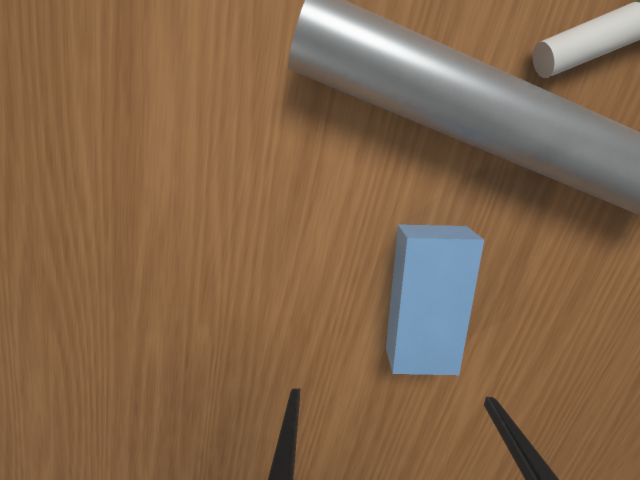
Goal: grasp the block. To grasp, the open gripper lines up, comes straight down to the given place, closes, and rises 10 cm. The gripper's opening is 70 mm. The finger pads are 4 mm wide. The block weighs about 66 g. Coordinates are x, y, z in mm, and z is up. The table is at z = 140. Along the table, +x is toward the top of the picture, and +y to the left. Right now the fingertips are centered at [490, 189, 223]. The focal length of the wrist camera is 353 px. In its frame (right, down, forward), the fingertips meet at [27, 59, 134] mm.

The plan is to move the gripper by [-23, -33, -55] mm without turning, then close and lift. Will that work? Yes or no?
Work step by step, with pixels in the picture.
Open fingertips: [367, 351] and [494, 357]
Their height above the table: 27 mm
Way in: clear.
Between the pads: nothing. They close 4 mm short of it.
Answer: No

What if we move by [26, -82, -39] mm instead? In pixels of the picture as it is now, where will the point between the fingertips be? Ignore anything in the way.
[559, 287]

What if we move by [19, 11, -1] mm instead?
[365, 353]

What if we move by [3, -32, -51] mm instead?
[437, 318]
